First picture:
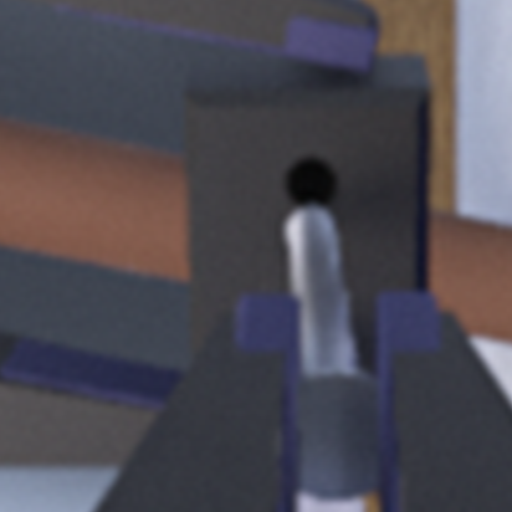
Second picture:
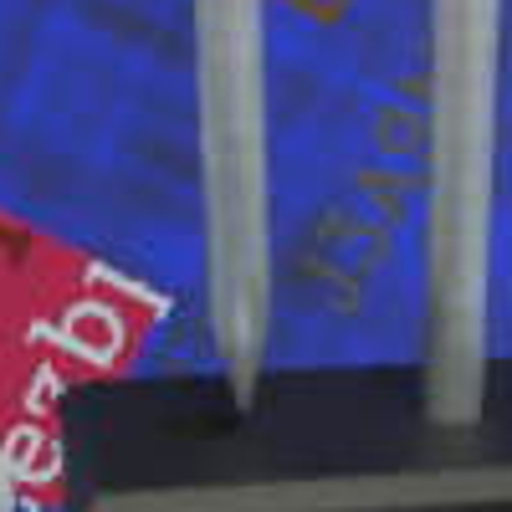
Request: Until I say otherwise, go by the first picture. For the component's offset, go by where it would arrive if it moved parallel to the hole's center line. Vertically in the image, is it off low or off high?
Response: Low
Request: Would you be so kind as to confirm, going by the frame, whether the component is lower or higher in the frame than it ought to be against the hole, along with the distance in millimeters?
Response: Lower, 4 mm
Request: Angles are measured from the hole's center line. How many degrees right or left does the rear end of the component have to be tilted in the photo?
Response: 2° left.
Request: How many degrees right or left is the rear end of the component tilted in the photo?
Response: 2° right.
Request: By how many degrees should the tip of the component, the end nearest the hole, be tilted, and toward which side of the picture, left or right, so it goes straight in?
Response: 2° to the right
